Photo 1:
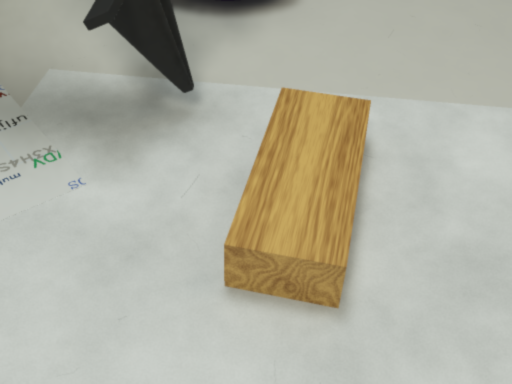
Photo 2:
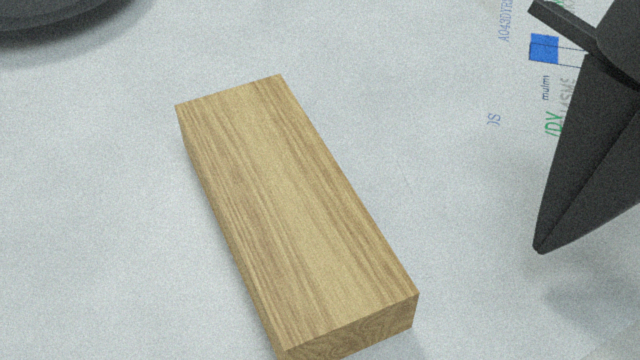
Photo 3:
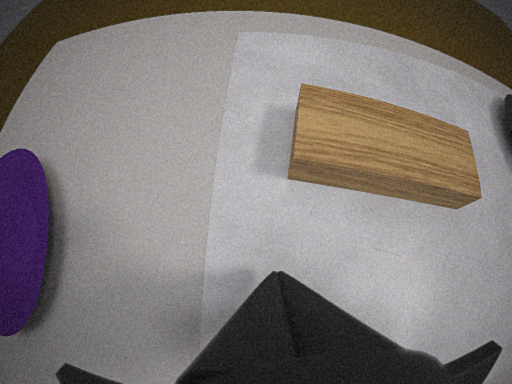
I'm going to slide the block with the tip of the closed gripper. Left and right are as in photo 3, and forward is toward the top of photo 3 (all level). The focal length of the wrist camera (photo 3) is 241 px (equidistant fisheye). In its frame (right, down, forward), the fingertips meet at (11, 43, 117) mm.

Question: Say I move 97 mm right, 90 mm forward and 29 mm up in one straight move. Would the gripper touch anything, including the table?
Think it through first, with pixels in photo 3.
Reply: Path of the gripper's tip: (277, 276) to (426, 110)
Height above the table: 18 mm to 47 mm
Nothing is in the way.
Answer: No
